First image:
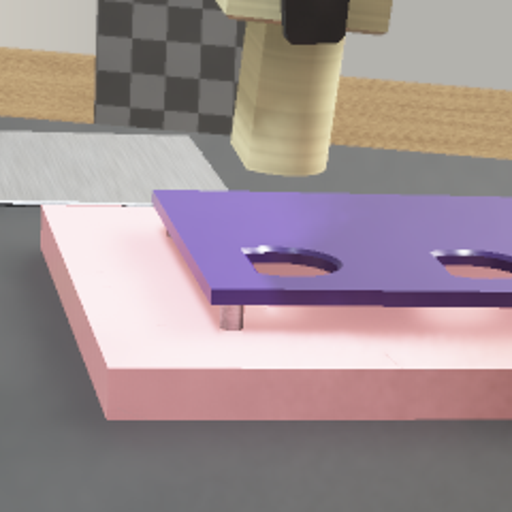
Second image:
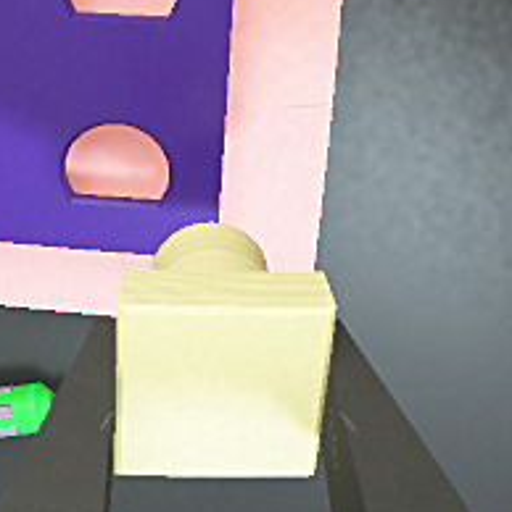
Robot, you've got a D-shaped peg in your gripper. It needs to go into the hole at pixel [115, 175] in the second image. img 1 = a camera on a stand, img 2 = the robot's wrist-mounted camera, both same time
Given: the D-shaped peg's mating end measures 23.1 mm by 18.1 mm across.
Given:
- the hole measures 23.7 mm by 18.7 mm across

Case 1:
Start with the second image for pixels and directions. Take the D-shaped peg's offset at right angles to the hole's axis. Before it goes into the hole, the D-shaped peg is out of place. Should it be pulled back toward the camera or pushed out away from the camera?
Pulled back
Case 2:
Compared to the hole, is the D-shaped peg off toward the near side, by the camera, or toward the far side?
Toward the far side, 5.9 mm.
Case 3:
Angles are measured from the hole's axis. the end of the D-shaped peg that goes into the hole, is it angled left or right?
left
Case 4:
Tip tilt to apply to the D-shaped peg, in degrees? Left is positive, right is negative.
-4°
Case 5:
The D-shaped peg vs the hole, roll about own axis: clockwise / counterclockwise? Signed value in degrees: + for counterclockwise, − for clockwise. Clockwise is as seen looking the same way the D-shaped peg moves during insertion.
1
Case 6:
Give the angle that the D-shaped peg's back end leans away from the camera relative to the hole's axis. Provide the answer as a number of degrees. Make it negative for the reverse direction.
-5
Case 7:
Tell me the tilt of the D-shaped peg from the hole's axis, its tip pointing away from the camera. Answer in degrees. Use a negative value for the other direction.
5
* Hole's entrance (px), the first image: (284, 261)
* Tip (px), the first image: (270, 158)
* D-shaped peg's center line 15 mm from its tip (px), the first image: (280, 87)
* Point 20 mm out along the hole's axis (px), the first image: (289, 170)
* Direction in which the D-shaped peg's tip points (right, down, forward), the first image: [-0.16, 0.90, 0.40]
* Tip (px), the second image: (209, 275)
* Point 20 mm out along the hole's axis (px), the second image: (103, 214)
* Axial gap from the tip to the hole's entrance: 27.2 mm
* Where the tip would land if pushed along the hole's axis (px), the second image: (213, 216)
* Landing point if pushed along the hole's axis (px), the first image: (263, 287)
